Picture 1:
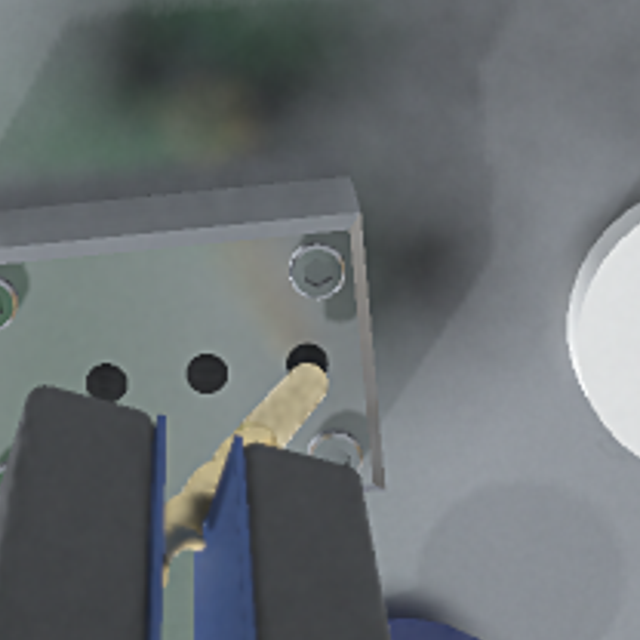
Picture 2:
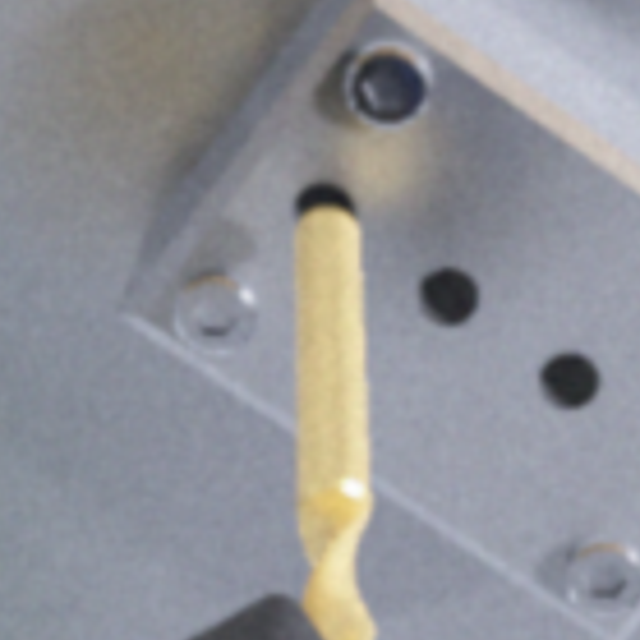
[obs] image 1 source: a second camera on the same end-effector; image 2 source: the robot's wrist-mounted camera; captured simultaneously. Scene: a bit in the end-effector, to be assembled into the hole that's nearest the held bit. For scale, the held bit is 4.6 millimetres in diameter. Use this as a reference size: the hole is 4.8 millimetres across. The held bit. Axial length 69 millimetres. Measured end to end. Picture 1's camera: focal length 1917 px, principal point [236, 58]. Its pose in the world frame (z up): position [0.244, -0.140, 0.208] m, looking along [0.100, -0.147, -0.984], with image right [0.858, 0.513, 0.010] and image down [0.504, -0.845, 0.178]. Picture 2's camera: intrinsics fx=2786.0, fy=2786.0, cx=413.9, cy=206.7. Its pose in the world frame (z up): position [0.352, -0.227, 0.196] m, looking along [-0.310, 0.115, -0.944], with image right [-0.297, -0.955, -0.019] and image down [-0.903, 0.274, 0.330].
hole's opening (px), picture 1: [307, 363]
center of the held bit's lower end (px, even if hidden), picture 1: [308, 383]
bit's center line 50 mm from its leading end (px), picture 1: [209, 496]
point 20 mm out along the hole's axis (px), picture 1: [316, 429]
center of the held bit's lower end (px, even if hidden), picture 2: [326, 231]
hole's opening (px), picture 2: [324, 212]
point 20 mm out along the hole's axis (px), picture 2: [309, 311]
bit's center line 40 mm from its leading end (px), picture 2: [336, 607]
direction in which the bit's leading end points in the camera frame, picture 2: [-0.04, -0.56, 0.83]
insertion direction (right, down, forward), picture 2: [0.02, -0.33, 0.94]
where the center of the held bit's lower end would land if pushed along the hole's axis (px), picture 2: [330, 208]
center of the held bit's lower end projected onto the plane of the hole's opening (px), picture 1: [306, 368]
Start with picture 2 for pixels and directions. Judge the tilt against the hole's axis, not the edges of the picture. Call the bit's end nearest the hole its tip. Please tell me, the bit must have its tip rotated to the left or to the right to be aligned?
To the right.
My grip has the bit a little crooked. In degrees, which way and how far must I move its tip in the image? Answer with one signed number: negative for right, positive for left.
-5°
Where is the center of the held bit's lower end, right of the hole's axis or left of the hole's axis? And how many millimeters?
right, 0.4 mm
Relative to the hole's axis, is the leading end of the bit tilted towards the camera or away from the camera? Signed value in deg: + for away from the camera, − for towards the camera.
-14
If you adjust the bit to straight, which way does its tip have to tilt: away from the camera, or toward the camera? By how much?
Away from the camera, 14 degrees
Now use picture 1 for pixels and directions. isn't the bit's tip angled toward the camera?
no
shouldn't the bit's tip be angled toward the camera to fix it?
yes
